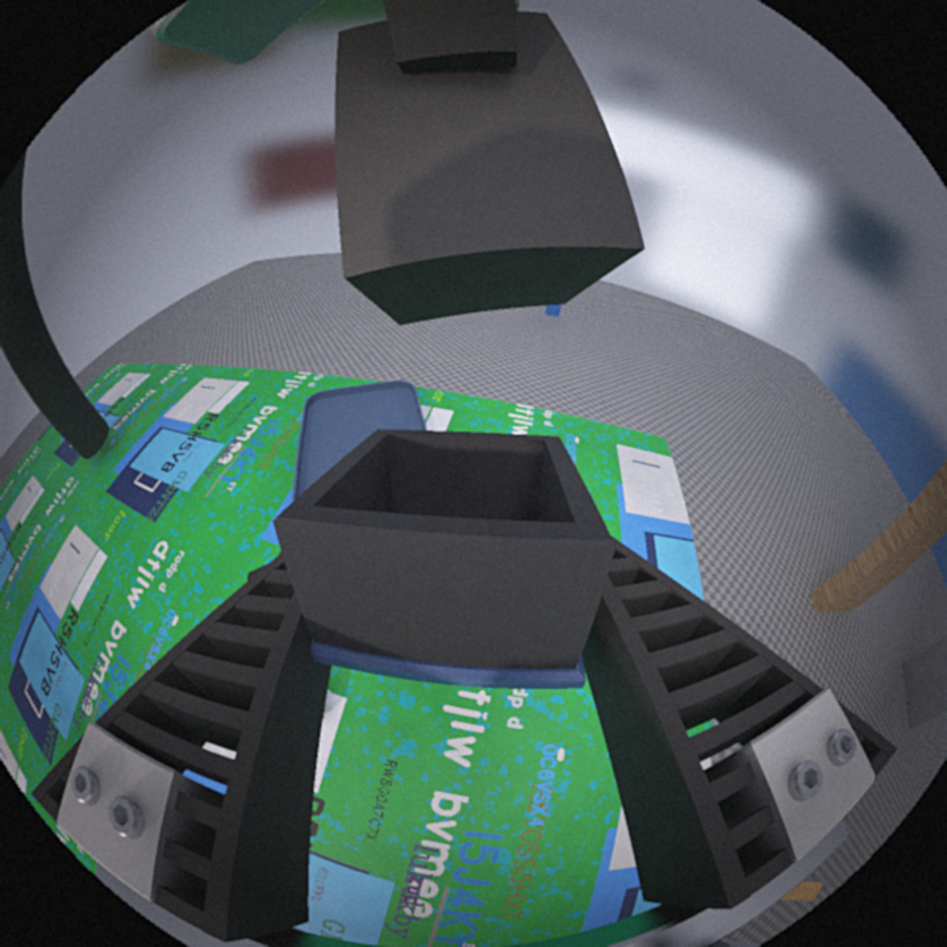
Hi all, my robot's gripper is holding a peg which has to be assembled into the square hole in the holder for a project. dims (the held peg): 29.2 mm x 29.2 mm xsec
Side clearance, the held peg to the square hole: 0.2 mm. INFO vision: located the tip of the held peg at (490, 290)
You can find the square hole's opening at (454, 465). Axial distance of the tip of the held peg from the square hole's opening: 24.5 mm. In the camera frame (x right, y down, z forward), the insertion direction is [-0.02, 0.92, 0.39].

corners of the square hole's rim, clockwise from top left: (312, 506), (387, 433), (544, 440), (575, 522)
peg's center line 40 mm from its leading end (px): (449, 87)
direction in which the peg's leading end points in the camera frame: [0.15, 0.95, 0.26]
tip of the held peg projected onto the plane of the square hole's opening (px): (485, 465)
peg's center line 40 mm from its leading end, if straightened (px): (493, 67)
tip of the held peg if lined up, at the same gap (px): (455, 289)

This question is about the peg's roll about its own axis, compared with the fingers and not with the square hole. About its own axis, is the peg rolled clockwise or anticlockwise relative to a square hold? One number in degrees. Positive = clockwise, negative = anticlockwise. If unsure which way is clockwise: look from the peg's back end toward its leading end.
-10

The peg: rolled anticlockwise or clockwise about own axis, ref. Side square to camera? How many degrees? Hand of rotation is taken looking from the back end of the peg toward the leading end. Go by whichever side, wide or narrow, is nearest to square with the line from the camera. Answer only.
anticlockwise, 7°

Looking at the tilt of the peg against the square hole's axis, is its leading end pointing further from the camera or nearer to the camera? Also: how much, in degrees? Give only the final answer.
nearer, 7°

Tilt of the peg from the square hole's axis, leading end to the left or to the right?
right

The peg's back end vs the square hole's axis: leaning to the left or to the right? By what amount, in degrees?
left, 10°

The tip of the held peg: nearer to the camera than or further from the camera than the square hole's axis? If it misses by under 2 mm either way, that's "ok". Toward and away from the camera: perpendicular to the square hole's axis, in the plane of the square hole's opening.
ok

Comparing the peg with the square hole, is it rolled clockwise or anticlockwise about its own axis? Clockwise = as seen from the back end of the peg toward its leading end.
anticlockwise

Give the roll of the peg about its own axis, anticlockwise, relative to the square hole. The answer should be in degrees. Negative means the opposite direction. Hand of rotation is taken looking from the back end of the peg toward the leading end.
7
